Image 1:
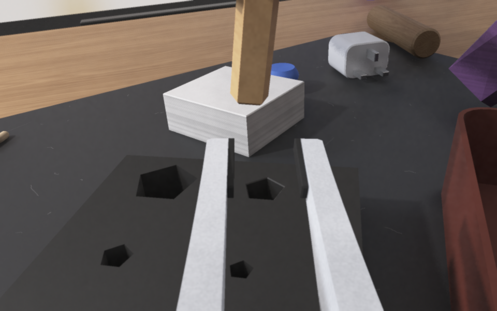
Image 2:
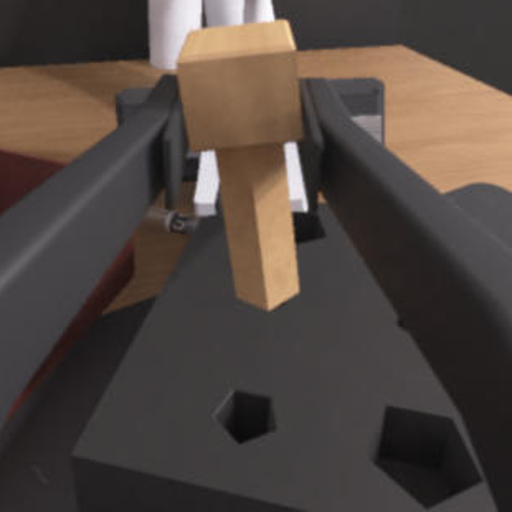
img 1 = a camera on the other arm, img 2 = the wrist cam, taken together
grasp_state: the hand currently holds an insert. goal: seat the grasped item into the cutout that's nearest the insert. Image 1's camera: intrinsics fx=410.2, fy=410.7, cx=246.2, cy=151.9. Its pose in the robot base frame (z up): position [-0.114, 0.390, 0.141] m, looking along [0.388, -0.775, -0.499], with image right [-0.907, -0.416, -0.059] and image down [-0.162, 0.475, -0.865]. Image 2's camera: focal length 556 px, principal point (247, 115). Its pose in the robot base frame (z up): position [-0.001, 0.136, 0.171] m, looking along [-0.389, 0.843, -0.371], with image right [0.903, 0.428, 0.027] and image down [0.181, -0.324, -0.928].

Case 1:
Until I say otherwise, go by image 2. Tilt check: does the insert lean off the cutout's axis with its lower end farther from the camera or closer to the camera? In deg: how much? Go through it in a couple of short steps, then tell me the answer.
If it were straight, the insert would be seen about 51° from end-on
It's seen about 50° from end-on
Its tail end leans 51 - 50 = 1° closer to the camera, so its lower end points farther from the camera
Final answer: farther, 1°
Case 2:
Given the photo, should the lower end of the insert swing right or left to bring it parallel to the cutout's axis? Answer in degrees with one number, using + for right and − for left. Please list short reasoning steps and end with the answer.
Lower end at (267, 291)
50 mm back along its center line: (246, 116)
If it were straight, that would be at (276, 114)
The difference has a component of 30.6 px left
At about 4.37 px/mm, that's 30.6 / 4.37 = 7.0 mm
Its tail end leans asin(7.0 / 50) = 8° that way, so its lower end points right
Final answer: -8
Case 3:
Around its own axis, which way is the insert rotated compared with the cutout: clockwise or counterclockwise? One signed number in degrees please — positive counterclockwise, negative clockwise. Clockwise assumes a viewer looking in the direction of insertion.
+12
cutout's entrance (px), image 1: (264, 188)
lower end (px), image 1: (249, 99)
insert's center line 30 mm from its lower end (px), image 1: (255, 26)
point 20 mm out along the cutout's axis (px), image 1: (262, 152)
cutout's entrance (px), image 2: (246, 414)
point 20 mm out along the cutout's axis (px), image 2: (248, 362)
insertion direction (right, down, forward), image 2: [-0.03, 0.93, 0.37]
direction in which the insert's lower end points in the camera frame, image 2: [0.11, 0.92, 0.38]
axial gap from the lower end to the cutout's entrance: 45.2 mm
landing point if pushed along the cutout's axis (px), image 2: (261, 416)
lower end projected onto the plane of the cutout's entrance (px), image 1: (254, 188)
